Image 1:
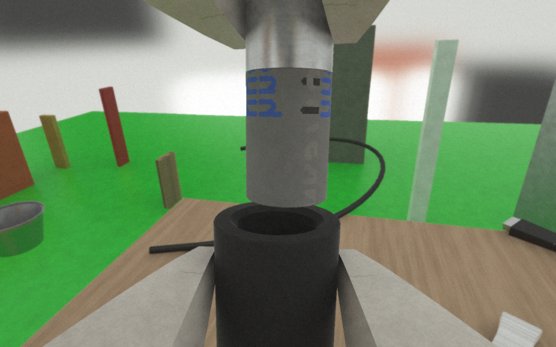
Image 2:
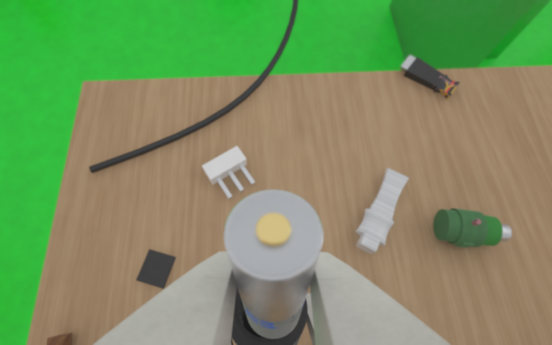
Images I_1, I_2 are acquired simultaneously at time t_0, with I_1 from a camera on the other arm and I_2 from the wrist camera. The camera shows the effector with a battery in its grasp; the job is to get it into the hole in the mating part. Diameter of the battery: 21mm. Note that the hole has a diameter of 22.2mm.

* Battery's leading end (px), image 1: x=286, y=196
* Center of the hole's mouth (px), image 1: x=276, y=217
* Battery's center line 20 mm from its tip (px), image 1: x=287, y=119
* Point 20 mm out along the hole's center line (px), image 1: x=278, y=145
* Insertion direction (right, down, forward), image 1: [-0.01, 0.98, 0.19]
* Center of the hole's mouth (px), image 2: x=265, y=307
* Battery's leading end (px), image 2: x=273, y=308
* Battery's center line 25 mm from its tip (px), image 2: x=273, y=290
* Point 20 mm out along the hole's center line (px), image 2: x=264, y=294
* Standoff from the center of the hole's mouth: 0.68 cm
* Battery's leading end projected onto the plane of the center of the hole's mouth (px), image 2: x=273, y=312
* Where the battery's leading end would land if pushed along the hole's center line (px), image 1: x=285, y=221

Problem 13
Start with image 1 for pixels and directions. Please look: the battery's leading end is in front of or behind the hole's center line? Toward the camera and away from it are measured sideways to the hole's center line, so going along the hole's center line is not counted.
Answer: In front

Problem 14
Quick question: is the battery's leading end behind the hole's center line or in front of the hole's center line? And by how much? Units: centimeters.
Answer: 0.29 cm in front

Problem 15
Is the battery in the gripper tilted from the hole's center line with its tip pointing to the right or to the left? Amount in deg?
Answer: 0°

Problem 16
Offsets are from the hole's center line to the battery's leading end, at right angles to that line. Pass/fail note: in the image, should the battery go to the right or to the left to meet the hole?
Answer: To the left

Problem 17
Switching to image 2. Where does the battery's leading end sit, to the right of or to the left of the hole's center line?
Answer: Right

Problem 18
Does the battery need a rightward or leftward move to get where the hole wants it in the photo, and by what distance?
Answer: Leftward, 3.1 mm
